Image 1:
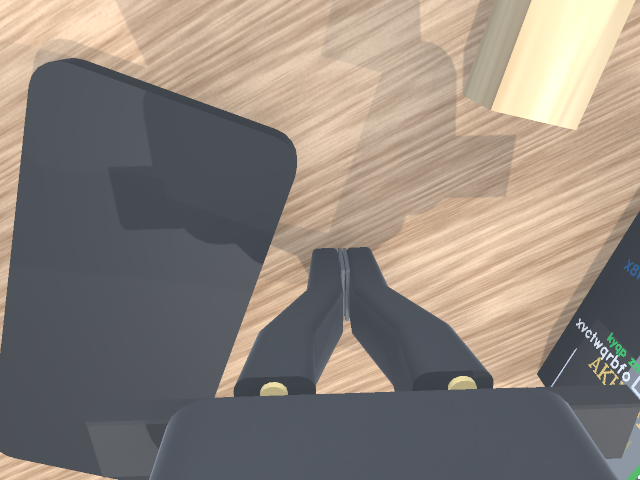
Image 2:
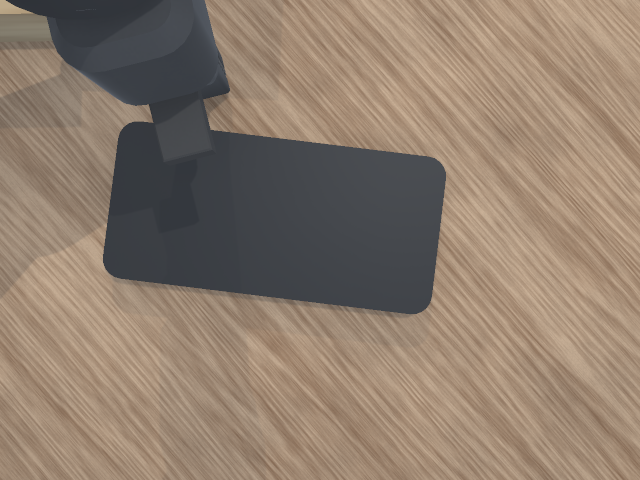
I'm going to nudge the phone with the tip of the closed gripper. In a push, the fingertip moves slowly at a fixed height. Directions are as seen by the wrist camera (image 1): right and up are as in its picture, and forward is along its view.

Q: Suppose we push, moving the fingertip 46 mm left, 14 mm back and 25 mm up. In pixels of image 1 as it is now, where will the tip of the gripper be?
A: (183, 187)

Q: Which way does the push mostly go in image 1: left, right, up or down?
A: left

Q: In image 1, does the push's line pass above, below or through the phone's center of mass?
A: Above it

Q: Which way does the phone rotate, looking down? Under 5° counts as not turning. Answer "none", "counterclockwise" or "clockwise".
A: counterclockwise
